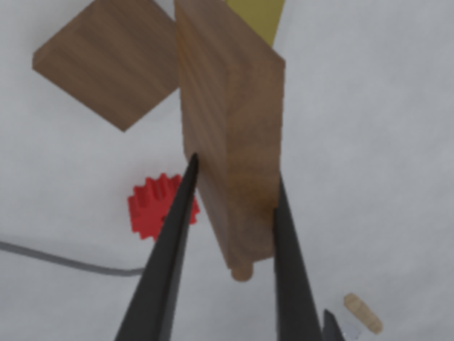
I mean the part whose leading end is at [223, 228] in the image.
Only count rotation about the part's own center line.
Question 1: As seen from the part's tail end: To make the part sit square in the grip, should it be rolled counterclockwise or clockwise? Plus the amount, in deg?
19.8° clockwise
